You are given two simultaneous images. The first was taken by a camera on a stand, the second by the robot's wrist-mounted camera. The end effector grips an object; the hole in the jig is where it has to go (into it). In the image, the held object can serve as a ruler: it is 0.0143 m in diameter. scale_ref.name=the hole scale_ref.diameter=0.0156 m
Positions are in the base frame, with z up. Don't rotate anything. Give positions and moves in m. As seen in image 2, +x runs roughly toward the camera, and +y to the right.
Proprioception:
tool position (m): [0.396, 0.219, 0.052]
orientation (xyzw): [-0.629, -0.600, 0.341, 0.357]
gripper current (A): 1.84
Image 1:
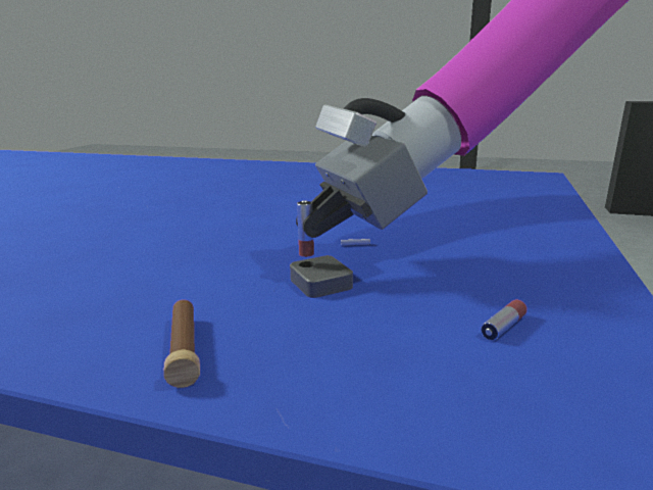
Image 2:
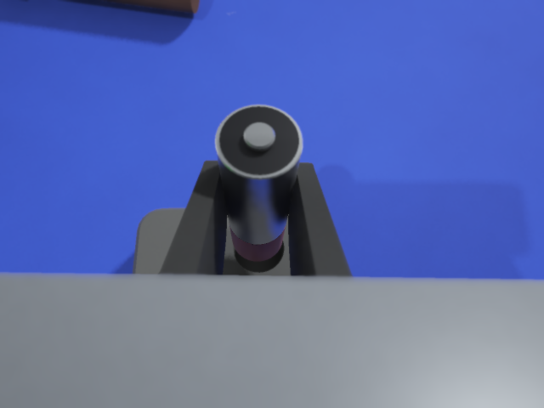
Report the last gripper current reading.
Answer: 1.84 A
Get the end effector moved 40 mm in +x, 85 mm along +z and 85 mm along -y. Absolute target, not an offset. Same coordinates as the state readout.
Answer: [0.436, 0.134, 0.137]
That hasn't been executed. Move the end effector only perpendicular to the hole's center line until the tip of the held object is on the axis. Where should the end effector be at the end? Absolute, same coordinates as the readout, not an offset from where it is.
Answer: [0.396, 0.219, 0.052]
